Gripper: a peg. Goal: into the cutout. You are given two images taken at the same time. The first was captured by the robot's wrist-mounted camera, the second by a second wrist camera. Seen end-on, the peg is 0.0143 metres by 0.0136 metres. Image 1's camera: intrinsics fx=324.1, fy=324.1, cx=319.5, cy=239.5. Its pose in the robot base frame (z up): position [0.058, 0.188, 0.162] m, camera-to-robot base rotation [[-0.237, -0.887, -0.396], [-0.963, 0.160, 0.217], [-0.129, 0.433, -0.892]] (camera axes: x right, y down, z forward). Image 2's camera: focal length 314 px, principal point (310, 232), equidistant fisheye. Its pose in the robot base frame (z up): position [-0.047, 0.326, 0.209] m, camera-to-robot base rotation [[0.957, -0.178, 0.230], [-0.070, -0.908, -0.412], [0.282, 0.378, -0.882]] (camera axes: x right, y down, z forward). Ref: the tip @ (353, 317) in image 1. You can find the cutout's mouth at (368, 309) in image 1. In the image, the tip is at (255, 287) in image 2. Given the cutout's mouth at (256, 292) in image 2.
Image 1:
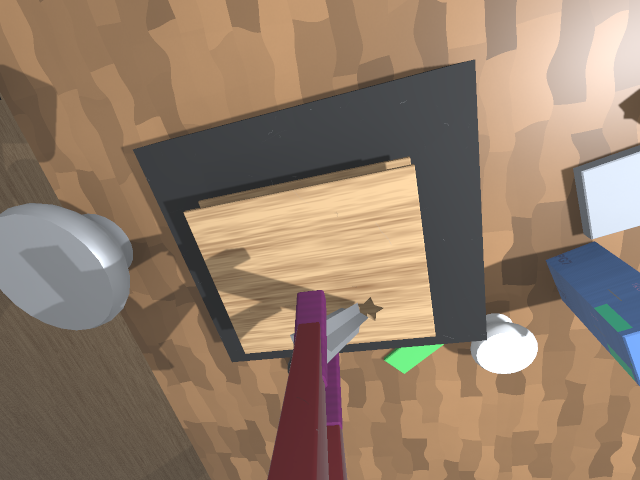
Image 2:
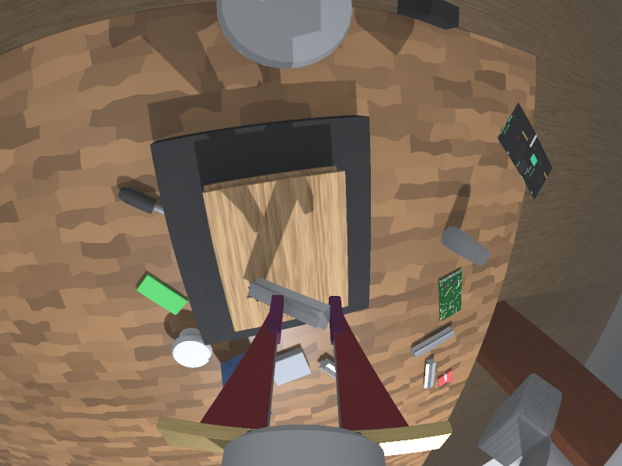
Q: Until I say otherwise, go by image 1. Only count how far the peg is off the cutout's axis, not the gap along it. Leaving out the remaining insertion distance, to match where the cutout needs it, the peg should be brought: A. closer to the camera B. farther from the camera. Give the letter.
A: A
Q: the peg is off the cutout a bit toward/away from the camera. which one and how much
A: away, 2 mm
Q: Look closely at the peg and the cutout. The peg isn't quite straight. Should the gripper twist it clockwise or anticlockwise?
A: anticlockwise
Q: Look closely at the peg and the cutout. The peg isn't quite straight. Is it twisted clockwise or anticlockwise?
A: clockwise
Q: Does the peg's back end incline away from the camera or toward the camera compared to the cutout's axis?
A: Toward
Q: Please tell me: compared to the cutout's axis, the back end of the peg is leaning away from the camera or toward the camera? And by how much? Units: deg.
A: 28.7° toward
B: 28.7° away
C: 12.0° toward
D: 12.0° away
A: A
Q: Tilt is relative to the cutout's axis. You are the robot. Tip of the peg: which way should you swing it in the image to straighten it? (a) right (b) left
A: b
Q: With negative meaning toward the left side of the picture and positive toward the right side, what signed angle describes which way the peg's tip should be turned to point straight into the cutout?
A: -11.7°
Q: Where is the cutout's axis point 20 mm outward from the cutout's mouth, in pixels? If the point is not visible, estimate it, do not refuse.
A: (368, 338)
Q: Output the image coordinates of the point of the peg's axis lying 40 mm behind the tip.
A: (328, 335)
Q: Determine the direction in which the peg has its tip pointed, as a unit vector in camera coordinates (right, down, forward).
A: [0.33, 0.06, 0.94]
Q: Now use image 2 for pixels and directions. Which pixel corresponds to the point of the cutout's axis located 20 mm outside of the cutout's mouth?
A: (260, 310)
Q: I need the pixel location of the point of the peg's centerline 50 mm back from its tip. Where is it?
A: (309, 312)
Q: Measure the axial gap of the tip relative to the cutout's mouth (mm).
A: 4 mm
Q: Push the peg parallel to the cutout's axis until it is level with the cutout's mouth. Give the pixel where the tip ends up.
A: (254, 284)
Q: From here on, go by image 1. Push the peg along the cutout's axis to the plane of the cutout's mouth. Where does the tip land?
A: (353, 311)
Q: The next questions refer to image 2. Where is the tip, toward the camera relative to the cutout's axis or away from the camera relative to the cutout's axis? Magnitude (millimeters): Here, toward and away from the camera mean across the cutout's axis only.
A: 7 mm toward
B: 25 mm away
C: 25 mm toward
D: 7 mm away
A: A
